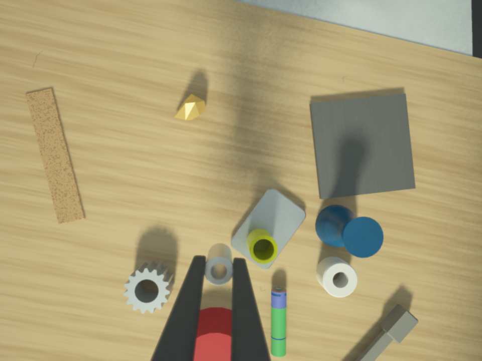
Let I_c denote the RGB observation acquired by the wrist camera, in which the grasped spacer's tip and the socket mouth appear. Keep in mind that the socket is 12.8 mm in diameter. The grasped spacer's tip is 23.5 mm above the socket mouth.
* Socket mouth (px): (263, 249)
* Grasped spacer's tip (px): (219, 254)
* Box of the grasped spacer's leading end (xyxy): [208, 243, 231, 266]
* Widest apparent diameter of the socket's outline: 21 px
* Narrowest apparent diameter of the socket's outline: 21 px
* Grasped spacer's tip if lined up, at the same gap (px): (269, 259)
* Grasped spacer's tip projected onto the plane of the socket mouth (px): (220, 245)
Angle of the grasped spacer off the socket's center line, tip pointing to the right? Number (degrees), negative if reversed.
0
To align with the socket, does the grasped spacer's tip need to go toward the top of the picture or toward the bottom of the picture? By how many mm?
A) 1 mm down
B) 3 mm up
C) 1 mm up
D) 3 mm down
D
